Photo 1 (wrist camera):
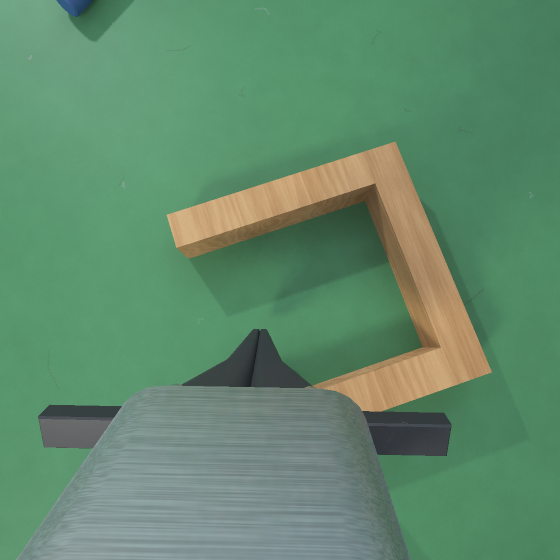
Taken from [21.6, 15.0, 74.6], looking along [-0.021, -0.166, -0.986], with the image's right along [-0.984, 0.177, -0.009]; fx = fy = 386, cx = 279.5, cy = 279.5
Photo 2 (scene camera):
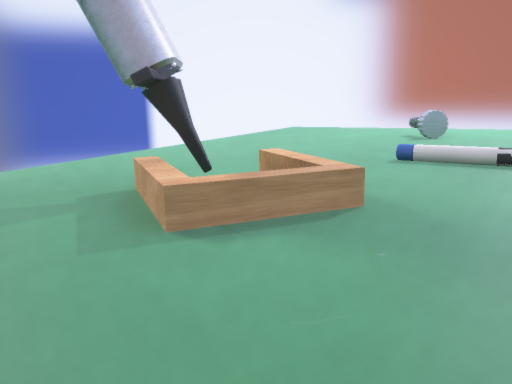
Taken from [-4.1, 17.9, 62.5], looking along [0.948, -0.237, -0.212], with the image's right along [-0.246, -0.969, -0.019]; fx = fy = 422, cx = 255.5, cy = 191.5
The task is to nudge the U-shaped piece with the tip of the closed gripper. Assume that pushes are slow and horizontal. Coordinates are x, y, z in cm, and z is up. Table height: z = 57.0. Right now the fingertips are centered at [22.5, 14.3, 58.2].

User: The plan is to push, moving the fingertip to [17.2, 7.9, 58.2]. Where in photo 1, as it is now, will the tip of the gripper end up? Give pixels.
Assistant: [350, 172]

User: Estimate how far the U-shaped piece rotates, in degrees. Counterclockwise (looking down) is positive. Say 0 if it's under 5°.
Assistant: -9
